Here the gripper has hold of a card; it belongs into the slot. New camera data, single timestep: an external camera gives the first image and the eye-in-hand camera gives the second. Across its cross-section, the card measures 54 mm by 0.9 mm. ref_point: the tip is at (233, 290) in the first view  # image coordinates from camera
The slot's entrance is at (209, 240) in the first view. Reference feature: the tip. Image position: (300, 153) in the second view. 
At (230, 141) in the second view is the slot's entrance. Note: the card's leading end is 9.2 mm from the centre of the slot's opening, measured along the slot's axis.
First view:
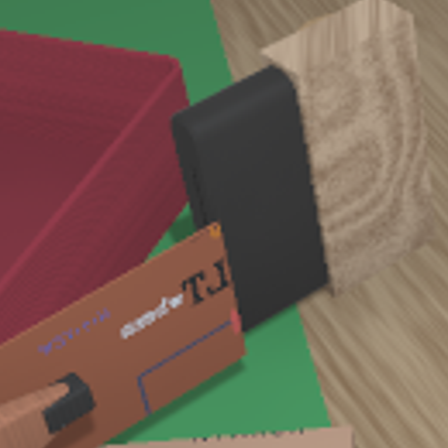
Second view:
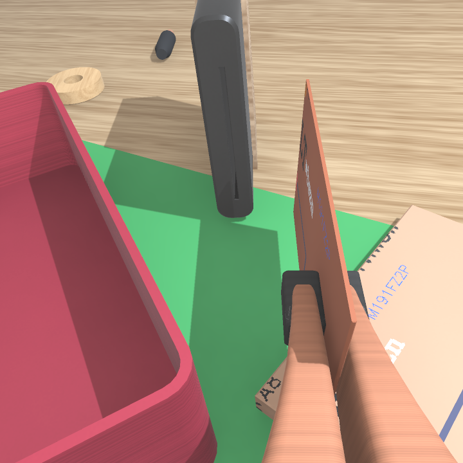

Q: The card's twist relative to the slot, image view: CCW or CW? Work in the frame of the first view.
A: CW
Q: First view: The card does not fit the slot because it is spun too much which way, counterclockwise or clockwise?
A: clockwise
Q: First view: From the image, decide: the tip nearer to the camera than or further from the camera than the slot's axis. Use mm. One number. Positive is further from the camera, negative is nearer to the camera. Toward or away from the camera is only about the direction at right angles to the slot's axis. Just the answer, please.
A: -17.9
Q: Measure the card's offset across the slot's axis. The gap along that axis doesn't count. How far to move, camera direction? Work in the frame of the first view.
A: 17.9 mm away from the camera.
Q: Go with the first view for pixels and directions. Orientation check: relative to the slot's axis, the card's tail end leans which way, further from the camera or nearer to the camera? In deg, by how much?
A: further, 1°
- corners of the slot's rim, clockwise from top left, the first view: (190, 167), (193, 169), (226, 307), (223, 305)
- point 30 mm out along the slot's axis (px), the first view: (130, 284)
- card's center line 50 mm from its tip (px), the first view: (96, 371)
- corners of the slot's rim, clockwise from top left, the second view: (219, 70), (224, 69), (238, 197), (234, 198)
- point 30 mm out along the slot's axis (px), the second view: (227, 194)
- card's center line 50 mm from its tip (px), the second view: (315, 264)
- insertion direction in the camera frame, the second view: [0.01, -0.70, 0.72]
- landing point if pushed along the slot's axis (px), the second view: (298, 138)
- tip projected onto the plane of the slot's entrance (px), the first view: (257, 276)
